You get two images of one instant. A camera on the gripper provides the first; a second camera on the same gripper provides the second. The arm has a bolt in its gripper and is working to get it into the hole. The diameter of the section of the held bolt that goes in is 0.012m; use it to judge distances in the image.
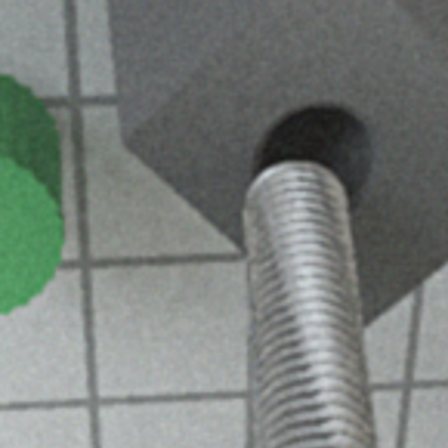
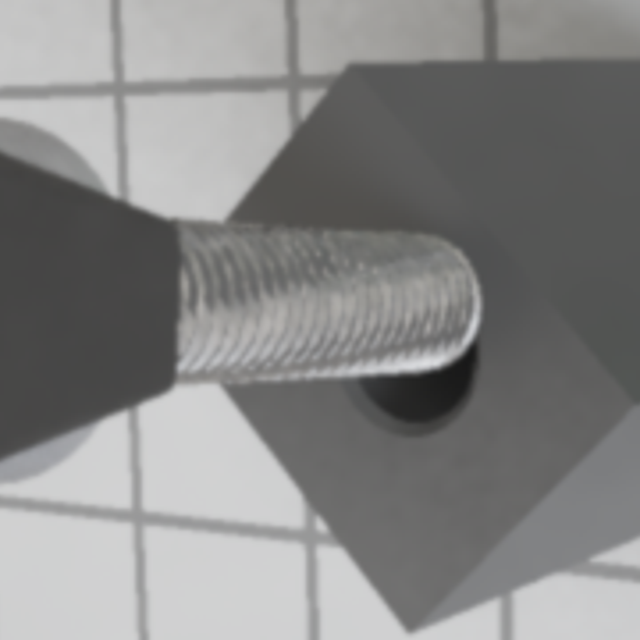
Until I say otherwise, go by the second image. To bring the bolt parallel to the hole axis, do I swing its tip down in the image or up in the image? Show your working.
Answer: Tip at (422, 303)
30 mm back along its center line: (228, 302)
If it were straight, that would be at (201, 344)
The difference has a component of 35.8 px up in the image
At about 13.61 px/mm, that's 35.8 / 13.61 = 2.6 mm
Its back end leans asin(2.6 / 30) = 5° that way, so its tip points down in the image
Answer: Up

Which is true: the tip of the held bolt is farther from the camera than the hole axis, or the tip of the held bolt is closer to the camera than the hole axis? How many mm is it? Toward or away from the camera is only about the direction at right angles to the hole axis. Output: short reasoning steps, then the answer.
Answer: The second image: tip at (422, 303), hole at (404, 350)
The first image: tip at (295, 203), hole at (318, 164)
Let g be the gap along the axis, d the offset away from the second image's camera, and s the offset downward in the second image
s ≈ -3.7 mm
In the second image it looks -2.3 mm out along the axis: 0.57 g + 0.82 d + 0.01 s = -2.3
In the first image it looks -3.8 mm across the axis (right is positive): 0.99 d + 0.13 s = -3.8
Solving: g = 0.9 mm, d = -3.4 mm
Answer: 3.4 mm closer

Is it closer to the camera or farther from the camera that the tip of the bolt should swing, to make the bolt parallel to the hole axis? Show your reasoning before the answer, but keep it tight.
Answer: Tip at (422, 303)
30 mm back along its center line: (228, 302)
If it were straight, that would be at (201, 344)
The difference has a component of 32.9 px closer to the camera
At about 10.57 px/mm, that's 32.9 / 10.57 = 3.1 mm
Its back end leans asin(3.1 / 30) = 6° that way, so its tip points farther from the camera
Answer: Closer

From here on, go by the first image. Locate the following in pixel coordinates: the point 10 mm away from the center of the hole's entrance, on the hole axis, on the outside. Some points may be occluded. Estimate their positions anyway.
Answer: (332, 208)

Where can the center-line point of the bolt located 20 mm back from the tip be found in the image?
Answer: (304, 314)

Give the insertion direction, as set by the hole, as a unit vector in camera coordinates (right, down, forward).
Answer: [-0.08, -0.66, 0.75]

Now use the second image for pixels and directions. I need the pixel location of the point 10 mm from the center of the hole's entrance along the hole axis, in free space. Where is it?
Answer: (338, 364)

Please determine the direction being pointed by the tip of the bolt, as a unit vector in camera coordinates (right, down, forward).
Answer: [0.49, 0.01, 0.87]

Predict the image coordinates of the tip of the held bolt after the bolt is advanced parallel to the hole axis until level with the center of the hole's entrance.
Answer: (428, 302)

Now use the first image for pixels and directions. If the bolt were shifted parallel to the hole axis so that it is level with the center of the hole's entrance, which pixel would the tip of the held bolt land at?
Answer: (294, 199)

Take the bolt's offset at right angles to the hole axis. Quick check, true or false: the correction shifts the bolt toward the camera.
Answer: True

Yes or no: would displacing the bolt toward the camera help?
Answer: Yes

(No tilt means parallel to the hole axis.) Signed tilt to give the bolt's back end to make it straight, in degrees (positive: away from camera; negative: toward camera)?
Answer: -4°

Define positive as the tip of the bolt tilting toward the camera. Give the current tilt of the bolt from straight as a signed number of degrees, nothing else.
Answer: 4
